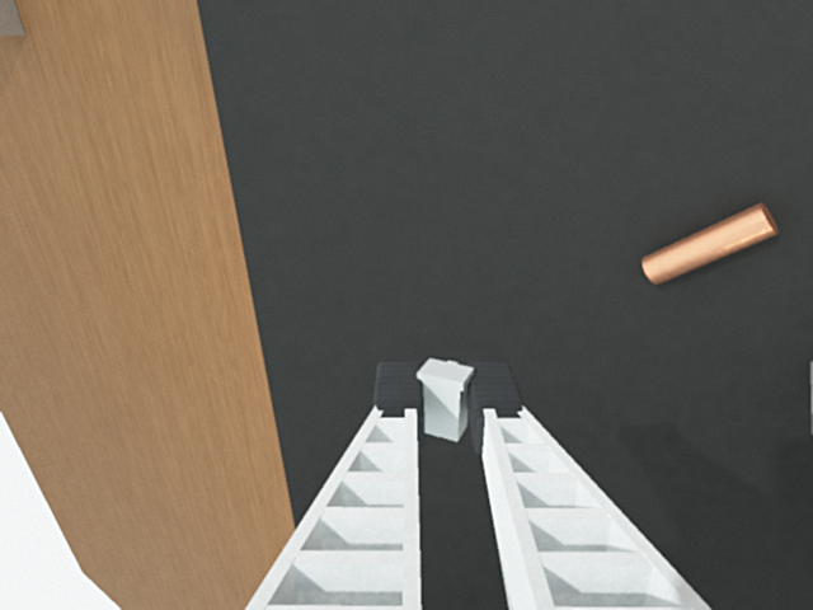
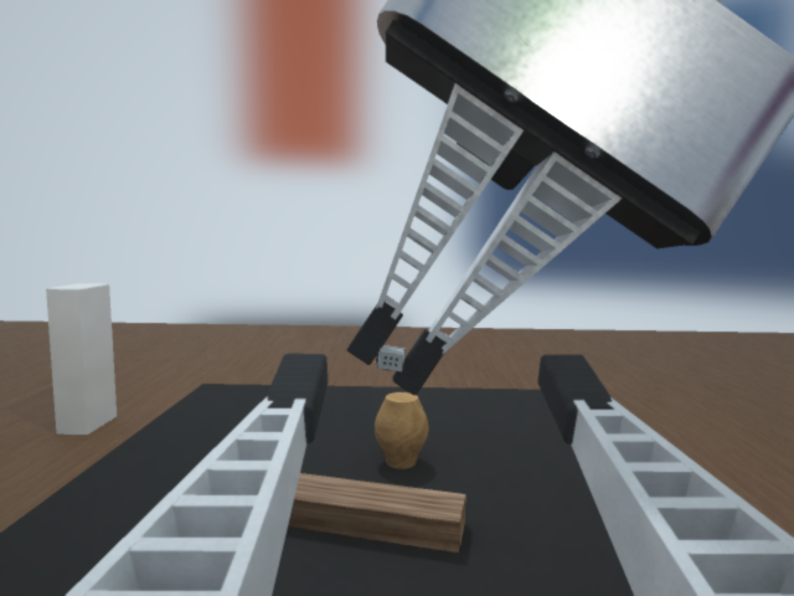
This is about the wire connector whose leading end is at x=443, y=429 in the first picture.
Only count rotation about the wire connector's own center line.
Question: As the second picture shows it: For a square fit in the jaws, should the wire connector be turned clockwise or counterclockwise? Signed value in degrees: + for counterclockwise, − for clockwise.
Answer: -24
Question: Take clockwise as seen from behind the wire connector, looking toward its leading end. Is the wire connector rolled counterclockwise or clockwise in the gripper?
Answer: clockwise
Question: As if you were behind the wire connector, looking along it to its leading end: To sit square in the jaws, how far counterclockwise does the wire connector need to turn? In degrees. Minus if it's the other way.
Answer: 24
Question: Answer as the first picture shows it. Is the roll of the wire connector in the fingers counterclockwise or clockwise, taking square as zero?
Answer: clockwise
